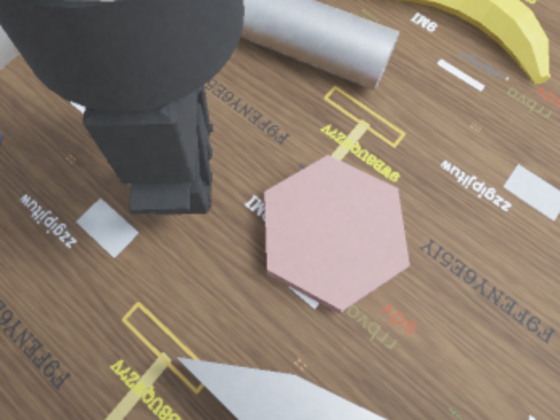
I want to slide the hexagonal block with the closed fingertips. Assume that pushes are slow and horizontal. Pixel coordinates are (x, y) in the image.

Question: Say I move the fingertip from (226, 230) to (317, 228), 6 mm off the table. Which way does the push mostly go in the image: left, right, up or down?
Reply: right

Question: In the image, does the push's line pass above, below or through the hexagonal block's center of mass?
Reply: Through it

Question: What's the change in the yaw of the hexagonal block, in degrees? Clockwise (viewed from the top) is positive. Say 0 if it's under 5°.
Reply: 0
